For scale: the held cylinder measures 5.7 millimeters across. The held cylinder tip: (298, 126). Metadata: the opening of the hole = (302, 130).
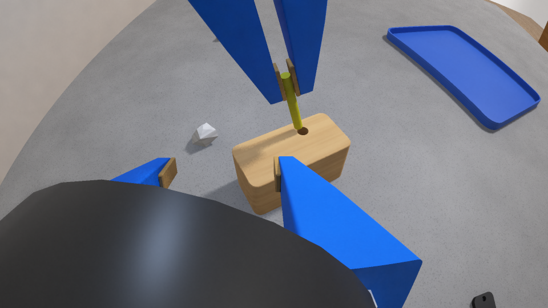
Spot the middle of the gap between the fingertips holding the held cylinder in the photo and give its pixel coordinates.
(290, 94)
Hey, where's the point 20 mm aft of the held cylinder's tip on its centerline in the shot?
(292, 105)
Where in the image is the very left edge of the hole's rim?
(296, 130)
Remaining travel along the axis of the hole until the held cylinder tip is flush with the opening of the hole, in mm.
4 mm
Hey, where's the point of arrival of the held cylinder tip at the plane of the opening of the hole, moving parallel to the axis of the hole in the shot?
(298, 130)
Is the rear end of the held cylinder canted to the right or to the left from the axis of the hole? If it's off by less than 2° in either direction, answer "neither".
left
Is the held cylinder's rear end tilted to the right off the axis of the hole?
no
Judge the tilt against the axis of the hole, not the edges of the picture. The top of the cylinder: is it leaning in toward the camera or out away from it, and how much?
In toward the camera, 5 degrees
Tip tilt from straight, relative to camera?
5° away from the camera.
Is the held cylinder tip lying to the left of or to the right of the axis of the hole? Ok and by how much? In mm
left, 3 mm
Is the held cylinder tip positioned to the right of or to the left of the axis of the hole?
left
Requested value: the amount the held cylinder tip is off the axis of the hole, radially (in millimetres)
3 mm
